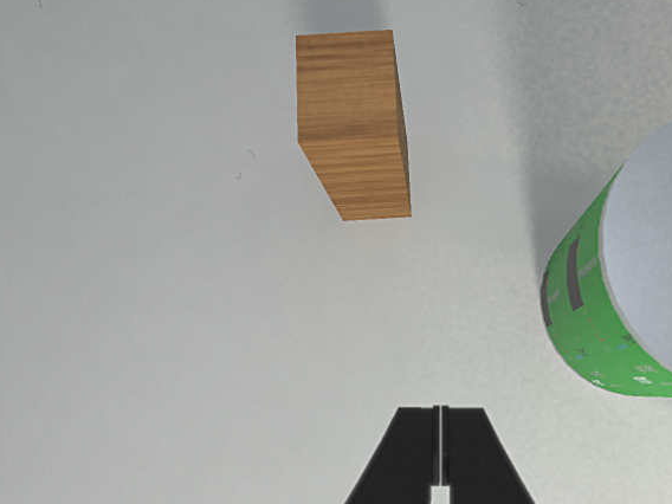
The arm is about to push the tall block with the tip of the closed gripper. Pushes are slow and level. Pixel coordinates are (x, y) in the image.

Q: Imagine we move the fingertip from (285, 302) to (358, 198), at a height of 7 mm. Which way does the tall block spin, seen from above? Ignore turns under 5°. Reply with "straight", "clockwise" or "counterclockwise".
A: straight
